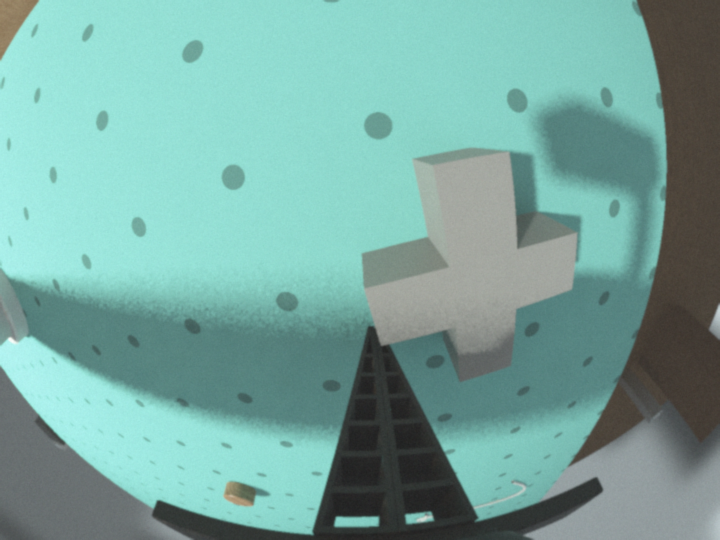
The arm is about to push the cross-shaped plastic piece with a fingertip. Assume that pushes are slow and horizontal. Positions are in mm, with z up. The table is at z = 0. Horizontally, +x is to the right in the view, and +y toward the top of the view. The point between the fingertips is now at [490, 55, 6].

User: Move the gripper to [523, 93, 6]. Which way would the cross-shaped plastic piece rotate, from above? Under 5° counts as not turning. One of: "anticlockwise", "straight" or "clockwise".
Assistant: clockwise

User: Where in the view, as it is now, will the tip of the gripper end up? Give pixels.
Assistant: [455, 263]

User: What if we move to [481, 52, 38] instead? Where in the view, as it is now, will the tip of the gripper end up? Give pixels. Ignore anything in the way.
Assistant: [354, 396]

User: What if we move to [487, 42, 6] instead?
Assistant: [367, 358]
